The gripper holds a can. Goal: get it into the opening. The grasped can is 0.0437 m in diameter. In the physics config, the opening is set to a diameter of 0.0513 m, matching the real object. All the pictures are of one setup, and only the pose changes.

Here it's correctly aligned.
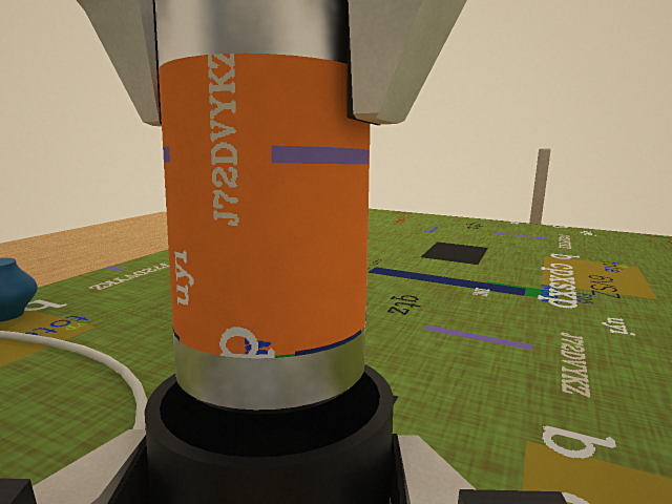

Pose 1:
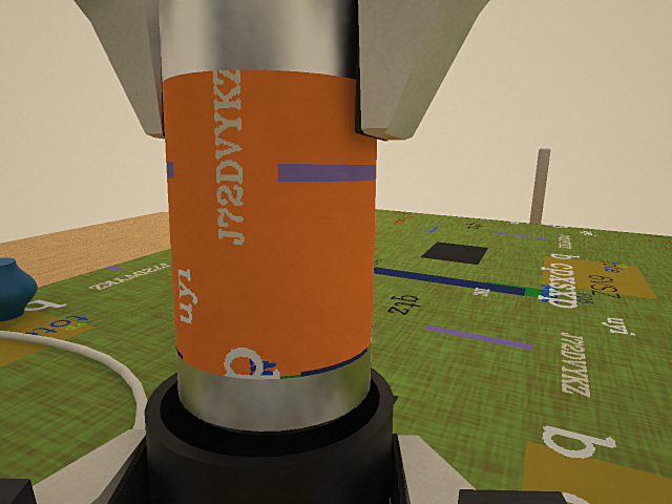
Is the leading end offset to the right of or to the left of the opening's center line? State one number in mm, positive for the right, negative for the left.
1
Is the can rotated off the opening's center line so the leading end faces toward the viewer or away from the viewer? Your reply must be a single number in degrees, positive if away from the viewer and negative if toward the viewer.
0

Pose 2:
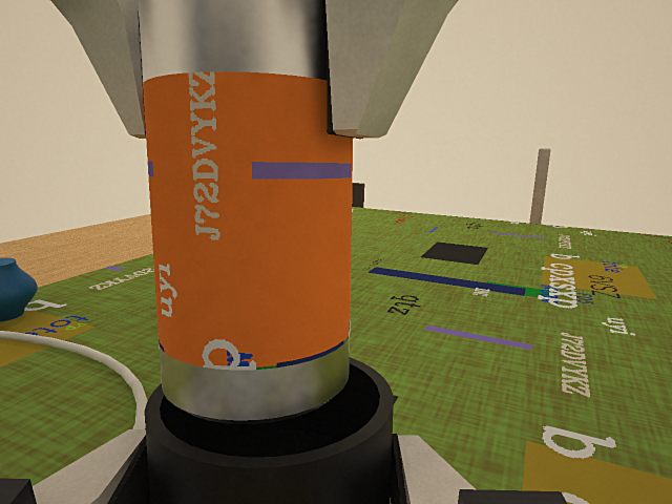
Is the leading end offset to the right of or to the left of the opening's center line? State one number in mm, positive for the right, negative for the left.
-3
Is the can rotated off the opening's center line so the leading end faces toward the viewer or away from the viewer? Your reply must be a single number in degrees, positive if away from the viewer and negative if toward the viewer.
0

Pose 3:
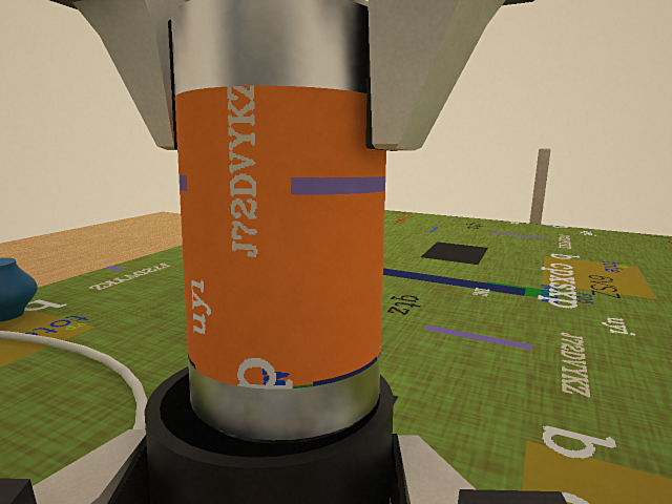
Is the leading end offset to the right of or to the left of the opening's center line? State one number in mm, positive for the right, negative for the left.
3
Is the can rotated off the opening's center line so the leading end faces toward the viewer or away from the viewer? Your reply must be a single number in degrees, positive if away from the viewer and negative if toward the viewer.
0

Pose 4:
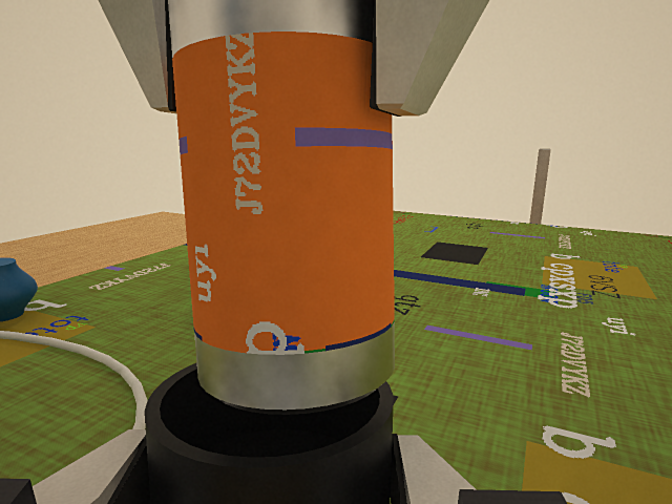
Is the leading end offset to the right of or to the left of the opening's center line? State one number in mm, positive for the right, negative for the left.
6
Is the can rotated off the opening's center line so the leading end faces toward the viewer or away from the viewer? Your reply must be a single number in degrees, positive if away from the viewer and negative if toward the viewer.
-2

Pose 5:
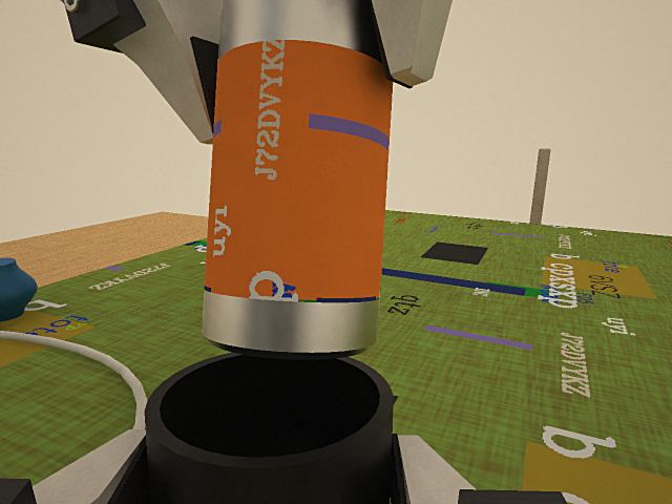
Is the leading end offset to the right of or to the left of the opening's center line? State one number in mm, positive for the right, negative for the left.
4
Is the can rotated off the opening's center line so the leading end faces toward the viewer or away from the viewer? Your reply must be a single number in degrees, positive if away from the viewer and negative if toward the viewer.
-10

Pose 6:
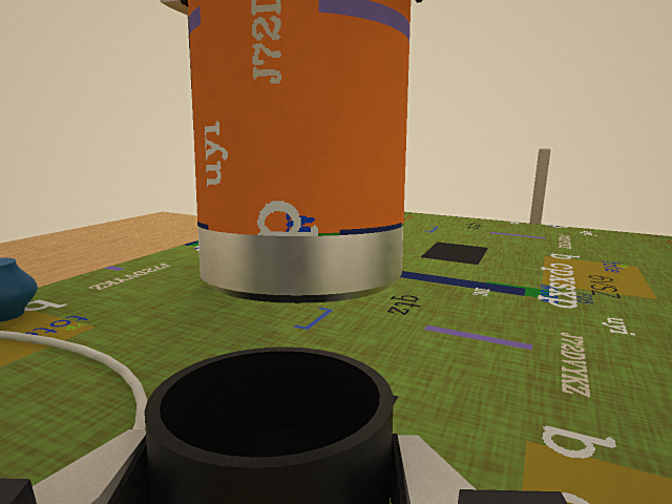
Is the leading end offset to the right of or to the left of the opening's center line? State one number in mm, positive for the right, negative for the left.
7
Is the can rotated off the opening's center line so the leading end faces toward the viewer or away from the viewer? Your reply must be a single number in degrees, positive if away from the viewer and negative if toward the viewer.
-1

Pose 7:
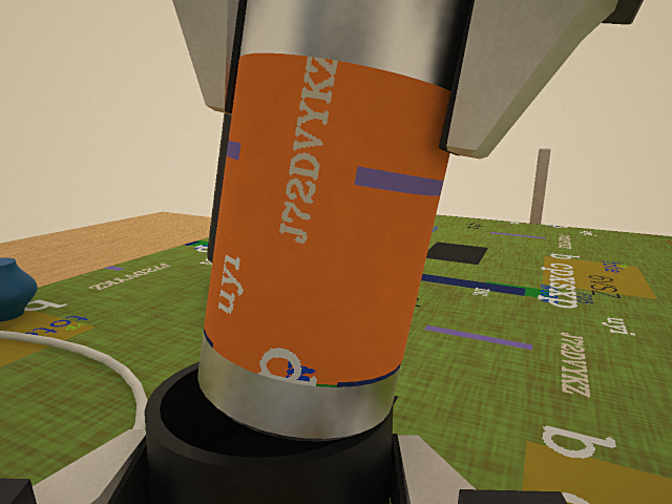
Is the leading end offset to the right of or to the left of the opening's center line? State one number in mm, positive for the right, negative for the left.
5
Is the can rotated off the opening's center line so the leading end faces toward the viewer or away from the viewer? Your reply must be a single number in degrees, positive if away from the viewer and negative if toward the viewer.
3
